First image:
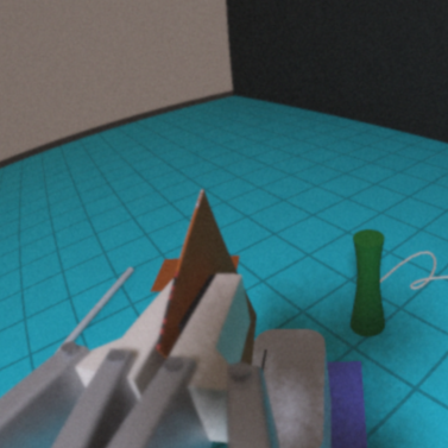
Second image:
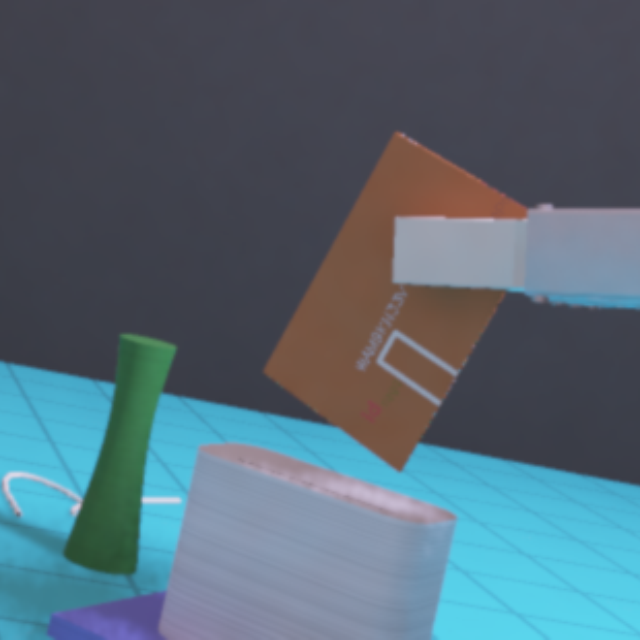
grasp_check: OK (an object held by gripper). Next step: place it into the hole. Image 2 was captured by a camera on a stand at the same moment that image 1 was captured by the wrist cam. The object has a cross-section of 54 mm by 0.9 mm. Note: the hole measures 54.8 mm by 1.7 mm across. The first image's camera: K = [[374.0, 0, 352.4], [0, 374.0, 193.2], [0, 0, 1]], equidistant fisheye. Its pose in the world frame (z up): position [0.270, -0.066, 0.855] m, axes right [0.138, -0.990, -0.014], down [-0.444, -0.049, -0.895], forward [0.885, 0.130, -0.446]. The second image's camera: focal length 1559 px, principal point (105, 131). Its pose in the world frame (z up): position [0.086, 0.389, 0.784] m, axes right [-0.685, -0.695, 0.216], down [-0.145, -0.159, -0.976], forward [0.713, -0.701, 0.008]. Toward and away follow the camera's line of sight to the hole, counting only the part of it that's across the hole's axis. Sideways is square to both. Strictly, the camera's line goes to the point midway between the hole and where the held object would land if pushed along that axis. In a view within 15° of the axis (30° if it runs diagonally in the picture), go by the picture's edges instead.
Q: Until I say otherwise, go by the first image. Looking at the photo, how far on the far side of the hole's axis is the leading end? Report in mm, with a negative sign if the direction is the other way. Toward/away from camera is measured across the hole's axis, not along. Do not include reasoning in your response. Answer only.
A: 0.0
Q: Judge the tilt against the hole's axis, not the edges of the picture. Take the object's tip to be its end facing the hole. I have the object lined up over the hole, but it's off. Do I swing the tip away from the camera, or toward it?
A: Toward the camera.
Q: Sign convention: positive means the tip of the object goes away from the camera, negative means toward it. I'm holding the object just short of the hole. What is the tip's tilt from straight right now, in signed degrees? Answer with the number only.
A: 17
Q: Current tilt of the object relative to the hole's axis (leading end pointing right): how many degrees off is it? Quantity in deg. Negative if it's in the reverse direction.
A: 7
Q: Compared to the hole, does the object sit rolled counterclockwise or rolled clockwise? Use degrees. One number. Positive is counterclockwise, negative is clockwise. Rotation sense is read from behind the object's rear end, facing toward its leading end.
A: 0
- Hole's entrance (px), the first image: (258, 390)
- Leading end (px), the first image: (250, 366)
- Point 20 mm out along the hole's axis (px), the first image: (250, 366)
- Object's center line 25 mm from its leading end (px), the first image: (236, 346)
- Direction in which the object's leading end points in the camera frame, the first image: [0.00, 0.71, 0.70]
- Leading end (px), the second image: (329, 421)
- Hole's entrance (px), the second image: (315, 485)
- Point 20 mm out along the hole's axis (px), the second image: (329, 421)
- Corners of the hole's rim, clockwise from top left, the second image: (239, 460), (242, 460), (396, 513), (393, 513)
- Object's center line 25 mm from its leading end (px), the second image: (369, 351)
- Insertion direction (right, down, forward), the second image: [-0.22, 0.98, -0.01]
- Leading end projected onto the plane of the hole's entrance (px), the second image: (315, 485)
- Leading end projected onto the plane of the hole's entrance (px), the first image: (259, 390)
